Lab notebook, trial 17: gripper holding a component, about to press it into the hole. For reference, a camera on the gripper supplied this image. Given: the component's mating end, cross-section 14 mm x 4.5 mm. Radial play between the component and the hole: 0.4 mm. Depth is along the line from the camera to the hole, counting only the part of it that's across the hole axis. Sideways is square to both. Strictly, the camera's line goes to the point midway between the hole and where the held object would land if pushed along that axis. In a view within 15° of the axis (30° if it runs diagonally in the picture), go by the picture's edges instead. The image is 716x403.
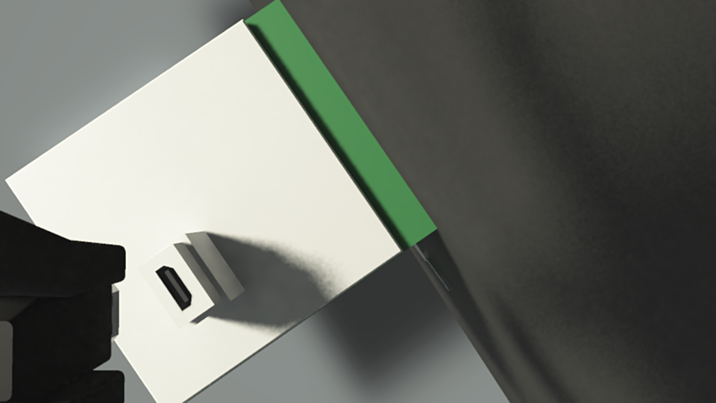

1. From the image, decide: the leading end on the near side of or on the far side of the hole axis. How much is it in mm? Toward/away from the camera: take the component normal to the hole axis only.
Far side, 0.9 mm
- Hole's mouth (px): (175,286)
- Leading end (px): (109,312)
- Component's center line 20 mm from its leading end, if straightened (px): (61,331)
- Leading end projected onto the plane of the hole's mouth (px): (172,286)
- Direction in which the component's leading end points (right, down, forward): [-0.01, 0.02, 1.00]
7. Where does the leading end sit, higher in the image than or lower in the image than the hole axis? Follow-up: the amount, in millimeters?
Higher, 0.4 mm
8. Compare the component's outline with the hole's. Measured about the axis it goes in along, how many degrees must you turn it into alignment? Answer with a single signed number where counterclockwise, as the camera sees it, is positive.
+35 degrees
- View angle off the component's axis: 26°
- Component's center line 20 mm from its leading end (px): (61,331)
